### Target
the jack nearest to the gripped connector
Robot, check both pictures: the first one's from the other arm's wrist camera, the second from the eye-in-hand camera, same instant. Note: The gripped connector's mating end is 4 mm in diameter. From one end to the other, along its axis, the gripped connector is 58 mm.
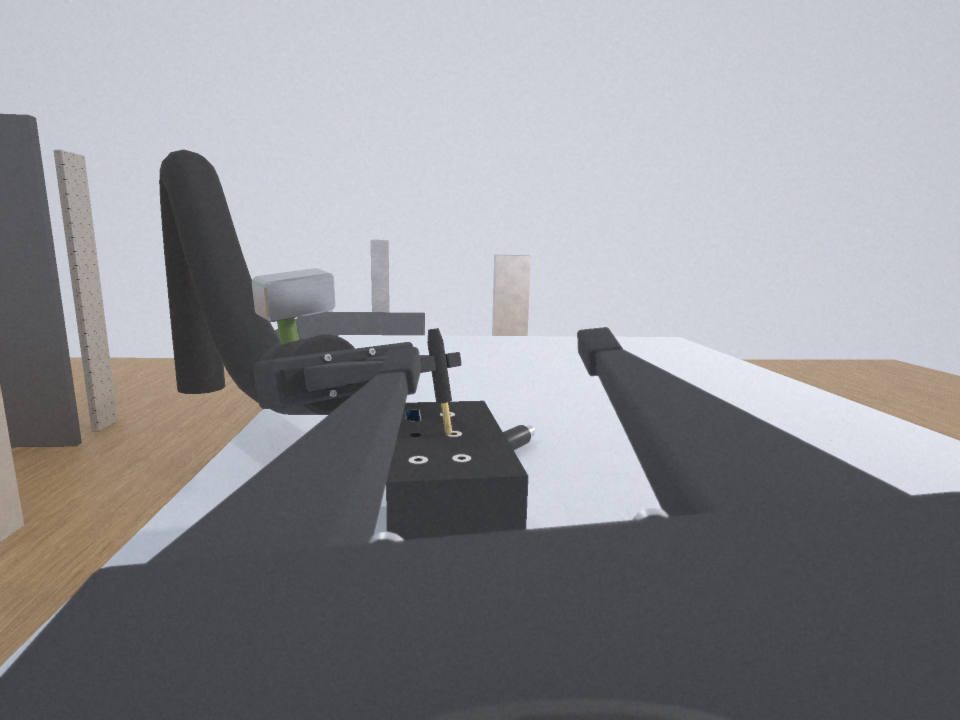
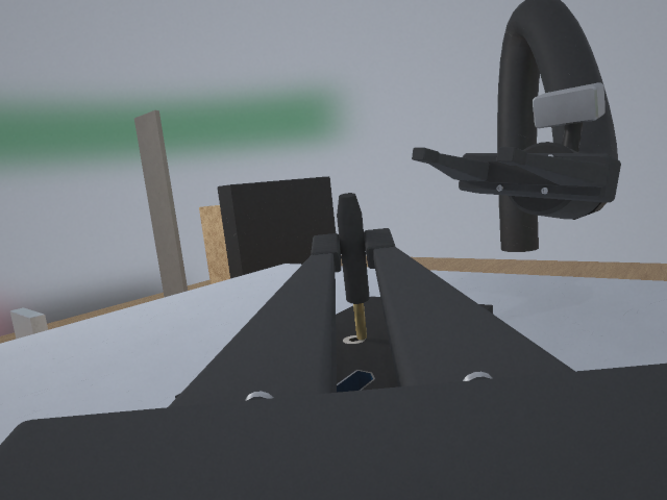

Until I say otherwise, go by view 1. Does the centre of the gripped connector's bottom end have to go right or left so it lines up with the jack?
Right
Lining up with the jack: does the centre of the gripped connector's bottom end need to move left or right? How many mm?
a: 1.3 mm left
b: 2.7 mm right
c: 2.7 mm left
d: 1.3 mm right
b
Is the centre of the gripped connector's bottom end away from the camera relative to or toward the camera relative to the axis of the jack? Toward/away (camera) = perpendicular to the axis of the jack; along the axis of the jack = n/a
Toward
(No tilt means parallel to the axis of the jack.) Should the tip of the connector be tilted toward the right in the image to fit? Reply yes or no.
no
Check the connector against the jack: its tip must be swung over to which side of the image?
Left
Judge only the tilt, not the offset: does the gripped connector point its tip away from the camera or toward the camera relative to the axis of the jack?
Toward
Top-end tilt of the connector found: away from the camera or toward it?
The top end is tilted 11° away from the camera.
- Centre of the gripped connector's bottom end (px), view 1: [448, 433]
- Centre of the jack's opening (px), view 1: [453, 433]
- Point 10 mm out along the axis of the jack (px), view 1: [453, 416]
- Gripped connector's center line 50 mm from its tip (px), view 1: [435, 344]
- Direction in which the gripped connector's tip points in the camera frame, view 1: [0.14, 0.99, 0.03]
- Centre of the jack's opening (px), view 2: [354, 339]
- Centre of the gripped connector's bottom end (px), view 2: [362, 338]
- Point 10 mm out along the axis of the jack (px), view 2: [351, 315]
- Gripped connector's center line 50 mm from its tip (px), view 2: [349, 218]
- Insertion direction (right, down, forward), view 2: [0.11, 0.98, 0.14]
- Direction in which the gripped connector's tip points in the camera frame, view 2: [0.11, 0.92, 0.37]
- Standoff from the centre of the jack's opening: 0.5 mm
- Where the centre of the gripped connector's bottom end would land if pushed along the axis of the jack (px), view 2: [362, 339]
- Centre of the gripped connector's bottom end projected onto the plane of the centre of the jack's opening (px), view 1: [448, 434]
